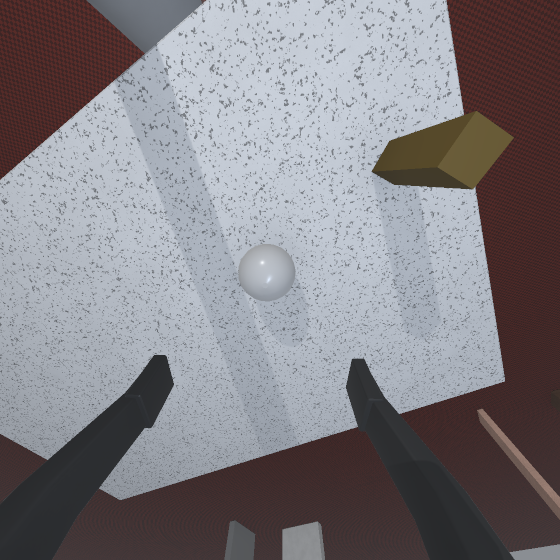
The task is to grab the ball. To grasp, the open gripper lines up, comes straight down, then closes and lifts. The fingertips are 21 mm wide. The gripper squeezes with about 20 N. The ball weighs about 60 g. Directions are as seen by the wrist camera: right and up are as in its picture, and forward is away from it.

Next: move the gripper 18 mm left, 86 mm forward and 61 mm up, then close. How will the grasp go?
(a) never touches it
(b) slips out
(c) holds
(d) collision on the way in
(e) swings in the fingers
c

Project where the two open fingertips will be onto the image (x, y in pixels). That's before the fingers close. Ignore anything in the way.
[196, 271] and [302, 273]
